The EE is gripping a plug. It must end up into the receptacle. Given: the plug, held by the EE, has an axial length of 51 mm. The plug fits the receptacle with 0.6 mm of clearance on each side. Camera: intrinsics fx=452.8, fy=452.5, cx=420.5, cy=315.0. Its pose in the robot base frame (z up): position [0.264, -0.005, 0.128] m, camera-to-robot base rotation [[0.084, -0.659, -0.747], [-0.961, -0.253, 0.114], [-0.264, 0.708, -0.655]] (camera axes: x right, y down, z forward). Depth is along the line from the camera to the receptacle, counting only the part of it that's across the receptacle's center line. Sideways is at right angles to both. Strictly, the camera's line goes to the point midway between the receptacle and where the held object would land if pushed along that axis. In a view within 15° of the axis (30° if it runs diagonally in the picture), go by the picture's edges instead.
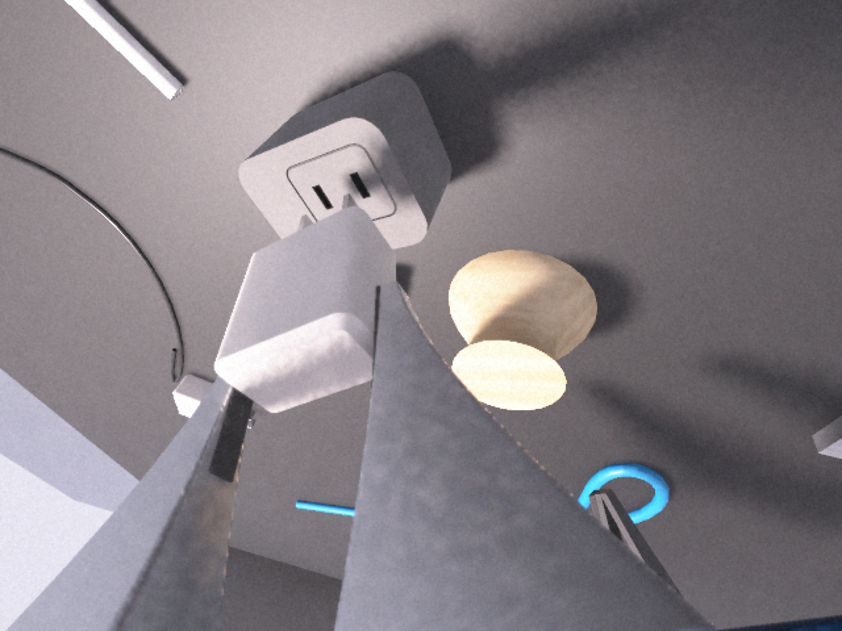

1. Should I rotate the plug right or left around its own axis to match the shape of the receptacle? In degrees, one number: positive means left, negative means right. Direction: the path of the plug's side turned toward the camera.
-1

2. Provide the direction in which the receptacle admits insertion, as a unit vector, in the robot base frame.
[0.00, 0.00, -1.00]

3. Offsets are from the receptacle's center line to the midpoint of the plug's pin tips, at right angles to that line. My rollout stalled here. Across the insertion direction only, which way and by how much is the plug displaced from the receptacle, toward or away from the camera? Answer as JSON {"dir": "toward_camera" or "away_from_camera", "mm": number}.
{"dir": "toward_camera", "mm": 1.2}

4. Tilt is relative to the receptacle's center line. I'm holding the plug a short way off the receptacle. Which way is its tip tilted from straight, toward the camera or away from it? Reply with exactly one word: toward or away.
away

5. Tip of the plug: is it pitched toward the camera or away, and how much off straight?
Away, 12°

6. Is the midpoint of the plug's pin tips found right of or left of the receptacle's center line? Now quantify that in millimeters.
Right, 1.4 mm

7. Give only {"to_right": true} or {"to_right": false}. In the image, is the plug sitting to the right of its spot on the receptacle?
{"to_right": true}

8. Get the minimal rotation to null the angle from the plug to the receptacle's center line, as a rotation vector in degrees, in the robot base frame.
[-17, -3, 0]

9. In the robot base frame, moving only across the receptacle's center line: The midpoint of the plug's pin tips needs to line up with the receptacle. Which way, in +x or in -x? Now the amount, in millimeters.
-x, 0.3 mm

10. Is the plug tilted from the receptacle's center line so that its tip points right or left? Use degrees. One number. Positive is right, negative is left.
-13

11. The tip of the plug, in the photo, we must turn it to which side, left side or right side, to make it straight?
right

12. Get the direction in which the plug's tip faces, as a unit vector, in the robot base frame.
[-0.05, 0.30, -0.95]
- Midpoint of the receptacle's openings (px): (341, 191)
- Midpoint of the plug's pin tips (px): (332, 213)
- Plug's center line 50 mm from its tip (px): (305, 372)
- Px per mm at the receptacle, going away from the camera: 2.9
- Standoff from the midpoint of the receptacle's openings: 10.3 mm
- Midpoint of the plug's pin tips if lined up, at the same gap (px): (325, 213)
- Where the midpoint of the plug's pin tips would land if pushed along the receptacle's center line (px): (347, 192)
